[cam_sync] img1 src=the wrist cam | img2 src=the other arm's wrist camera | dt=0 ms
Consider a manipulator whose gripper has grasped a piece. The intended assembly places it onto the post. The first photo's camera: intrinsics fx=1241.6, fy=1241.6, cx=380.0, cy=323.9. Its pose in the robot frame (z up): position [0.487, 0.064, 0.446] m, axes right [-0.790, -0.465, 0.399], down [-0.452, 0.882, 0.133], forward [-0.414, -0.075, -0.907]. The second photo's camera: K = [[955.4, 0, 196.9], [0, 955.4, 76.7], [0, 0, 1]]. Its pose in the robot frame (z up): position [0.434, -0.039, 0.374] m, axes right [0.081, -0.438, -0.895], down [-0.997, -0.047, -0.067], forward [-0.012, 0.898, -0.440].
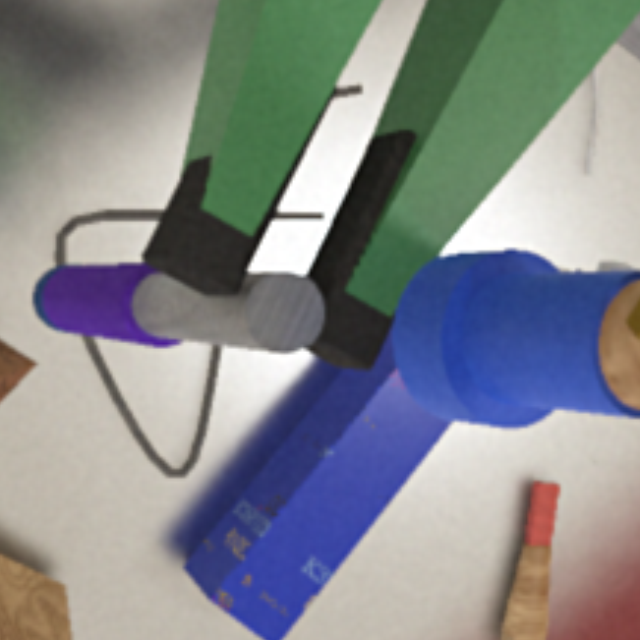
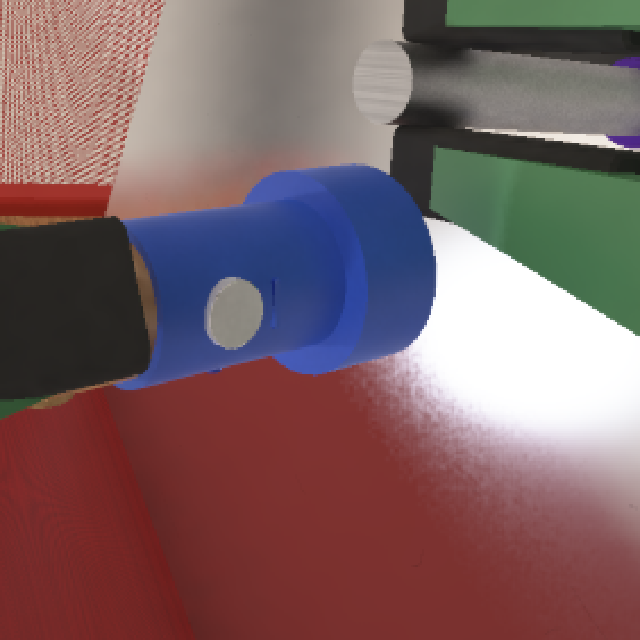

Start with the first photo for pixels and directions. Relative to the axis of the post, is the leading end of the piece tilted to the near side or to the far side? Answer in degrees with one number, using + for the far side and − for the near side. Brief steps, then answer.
Leading end at [463, 336]
30 mm back along its center line: [631, 343]
If it were straight, that would be at [609, 348]
The difference has a component of 22.9 px to the far side
At about 7.71 px/mm, that's 22.9 / 7.71 = 3.0 mm
Its back end leans asin(3.0 / 30) = 6° that way, so its leading end points to the near side
So: -6

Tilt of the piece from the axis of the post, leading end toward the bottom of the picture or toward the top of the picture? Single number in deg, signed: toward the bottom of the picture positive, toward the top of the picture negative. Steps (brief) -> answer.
Leading end at [463, 336]
30 mm back along its center line: [631, 343]
If it were straight, that would be at [609, 348]
The difference has a component of 6.1 px toward the top of the picture
At about 9.56 px/mm, that's 6.1 / 9.56 = 0.6 mm
Its back end leans asin(0.6 / 30) = 1° that way, so its leading end points toward the bottom of the picture
So: 1

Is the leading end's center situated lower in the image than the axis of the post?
yes

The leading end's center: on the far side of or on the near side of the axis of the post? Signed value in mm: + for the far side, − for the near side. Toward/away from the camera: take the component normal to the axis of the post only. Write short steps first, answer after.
The first photo: leading end at [463, 336], post at [285, 312]
The second photo: leading end at [364, 258], post at [381, 81]
Let g be the gap along the axis, d the offset away from the first photo's camera, and s the offset downward in the first photo
s ≈ 1.3 mm
In the first photo it looks 22.4 mm out along the axis: 0.38 g + 0.93 d - 0.01 s = 22.4
In the second photo it looks 0.3 mm out along the axis: 0.73 g - 0.27 d + 0.63 s = 0.3
Solving: g = 7.1 mm, d = 21.2 mm
So: 21.2

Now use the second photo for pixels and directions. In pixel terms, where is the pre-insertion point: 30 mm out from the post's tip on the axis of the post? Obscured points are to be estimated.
[173, 64]

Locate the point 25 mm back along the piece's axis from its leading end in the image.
[182, 292]

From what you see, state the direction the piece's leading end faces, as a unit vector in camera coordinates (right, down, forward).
[0.81, -0.02, 0.58]

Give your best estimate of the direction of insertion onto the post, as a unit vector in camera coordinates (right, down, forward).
[0.84, 0.06, 0.54]

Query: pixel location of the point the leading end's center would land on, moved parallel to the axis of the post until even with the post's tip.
[409, 256]

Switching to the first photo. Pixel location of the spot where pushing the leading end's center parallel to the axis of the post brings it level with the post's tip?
[435, 334]

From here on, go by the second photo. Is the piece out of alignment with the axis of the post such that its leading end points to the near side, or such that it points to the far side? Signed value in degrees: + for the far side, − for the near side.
3

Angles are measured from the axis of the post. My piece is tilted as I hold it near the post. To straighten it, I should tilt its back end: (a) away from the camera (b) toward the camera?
a
